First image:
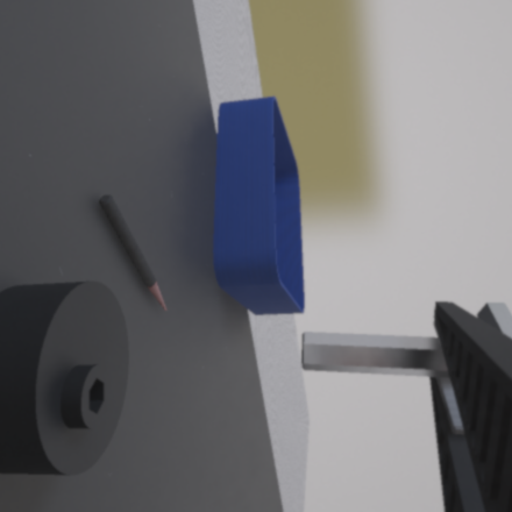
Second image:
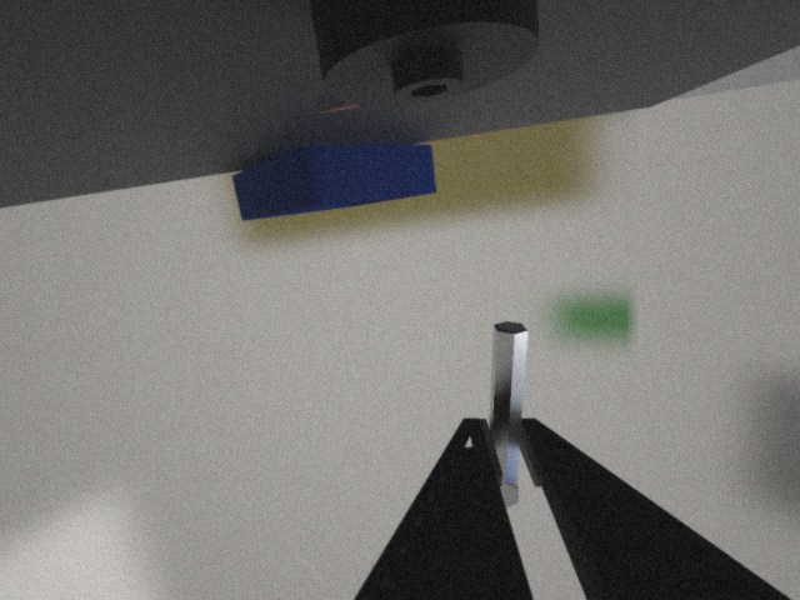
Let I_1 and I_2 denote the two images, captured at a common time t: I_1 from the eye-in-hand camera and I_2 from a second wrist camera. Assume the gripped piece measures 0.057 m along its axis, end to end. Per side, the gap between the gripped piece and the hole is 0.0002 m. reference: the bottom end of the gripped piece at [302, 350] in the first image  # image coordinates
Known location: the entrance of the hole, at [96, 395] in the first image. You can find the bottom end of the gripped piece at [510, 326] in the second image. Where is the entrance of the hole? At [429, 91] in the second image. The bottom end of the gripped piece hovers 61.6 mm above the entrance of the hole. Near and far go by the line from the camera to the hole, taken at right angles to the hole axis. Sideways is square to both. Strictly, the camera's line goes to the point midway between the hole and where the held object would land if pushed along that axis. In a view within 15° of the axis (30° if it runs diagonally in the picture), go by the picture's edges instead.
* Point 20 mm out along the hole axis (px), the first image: [162, 395]
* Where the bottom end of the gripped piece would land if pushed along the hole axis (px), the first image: [81, 356]
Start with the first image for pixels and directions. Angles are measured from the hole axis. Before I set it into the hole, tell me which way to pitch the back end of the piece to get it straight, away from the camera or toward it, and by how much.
Toward the camera by 5.7°
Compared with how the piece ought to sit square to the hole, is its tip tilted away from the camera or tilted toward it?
Toward it
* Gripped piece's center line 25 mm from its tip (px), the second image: [505, 406]
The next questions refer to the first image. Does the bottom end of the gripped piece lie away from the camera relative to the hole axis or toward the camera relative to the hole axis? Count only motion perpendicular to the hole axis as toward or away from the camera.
Toward
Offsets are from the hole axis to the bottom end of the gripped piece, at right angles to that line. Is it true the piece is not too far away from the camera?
Yes
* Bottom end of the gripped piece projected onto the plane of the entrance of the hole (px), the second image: [492, 79]
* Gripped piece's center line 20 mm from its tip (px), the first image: [381, 354]
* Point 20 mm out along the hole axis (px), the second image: [438, 177]
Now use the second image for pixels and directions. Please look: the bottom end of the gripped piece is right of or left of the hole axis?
Right
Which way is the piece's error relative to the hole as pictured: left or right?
Right
